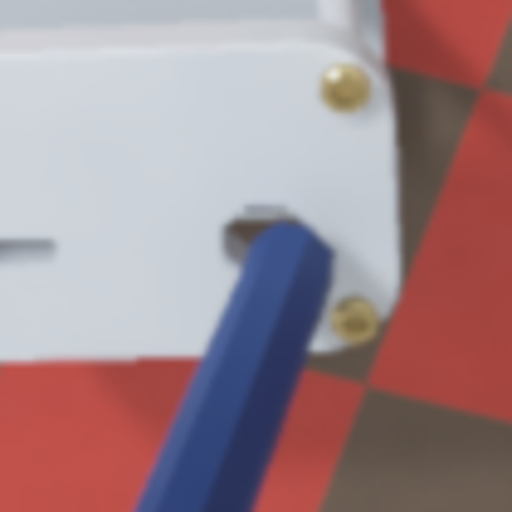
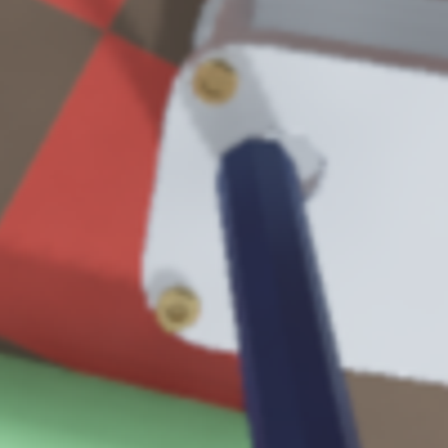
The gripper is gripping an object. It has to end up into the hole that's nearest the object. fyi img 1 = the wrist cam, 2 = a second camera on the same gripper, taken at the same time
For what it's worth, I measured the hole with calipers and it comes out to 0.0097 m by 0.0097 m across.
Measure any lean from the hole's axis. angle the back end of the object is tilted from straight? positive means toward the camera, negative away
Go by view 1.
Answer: +5°
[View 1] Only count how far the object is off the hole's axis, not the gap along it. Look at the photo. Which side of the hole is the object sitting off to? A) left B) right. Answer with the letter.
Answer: B
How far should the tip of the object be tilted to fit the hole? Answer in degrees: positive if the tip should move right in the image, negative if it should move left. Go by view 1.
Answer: -13°
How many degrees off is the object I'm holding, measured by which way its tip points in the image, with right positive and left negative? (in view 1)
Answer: 13°
